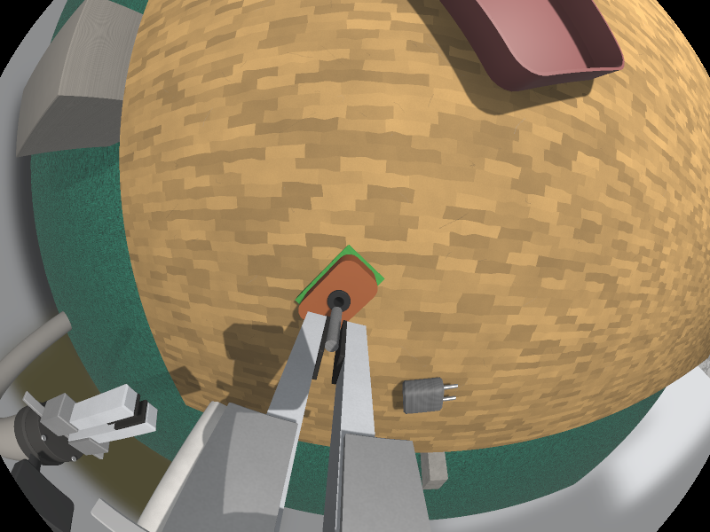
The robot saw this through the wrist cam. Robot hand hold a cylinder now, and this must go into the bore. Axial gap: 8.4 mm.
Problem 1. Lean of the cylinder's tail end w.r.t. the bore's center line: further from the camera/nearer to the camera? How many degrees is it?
1° nearer
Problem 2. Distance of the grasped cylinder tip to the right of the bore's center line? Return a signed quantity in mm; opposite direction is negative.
0
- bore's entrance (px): [338, 302]
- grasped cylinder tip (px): [336, 311]
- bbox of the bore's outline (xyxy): [333, 297, 344, 307]
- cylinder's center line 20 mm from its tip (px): [334, 325]
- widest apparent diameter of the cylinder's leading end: 11 px
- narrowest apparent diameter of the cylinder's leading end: 10 px
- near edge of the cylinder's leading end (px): [337, 306]
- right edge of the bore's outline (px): [344, 302]
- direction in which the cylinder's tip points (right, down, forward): [0.00, -0.23, 0.97]
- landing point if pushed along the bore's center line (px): [337, 306]
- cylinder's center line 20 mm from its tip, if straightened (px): [334, 325]
